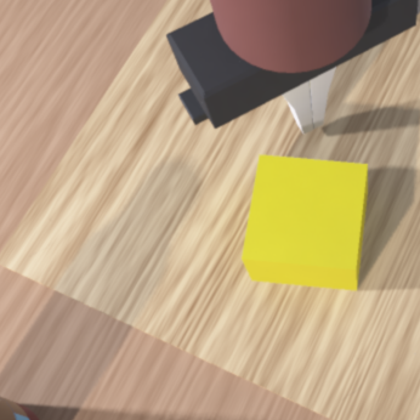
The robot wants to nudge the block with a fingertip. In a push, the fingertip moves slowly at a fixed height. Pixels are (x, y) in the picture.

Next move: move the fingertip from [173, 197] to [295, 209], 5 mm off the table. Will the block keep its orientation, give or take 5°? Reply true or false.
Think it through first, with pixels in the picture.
In the picture, it goes mostly right.
The center of mass is at [308, 223]. Projected to the push's height, it's at [310, 231].
The push's line passes above the center of mass.
Pushing right, above the center of mass, turns it clockwise.
Answer: false
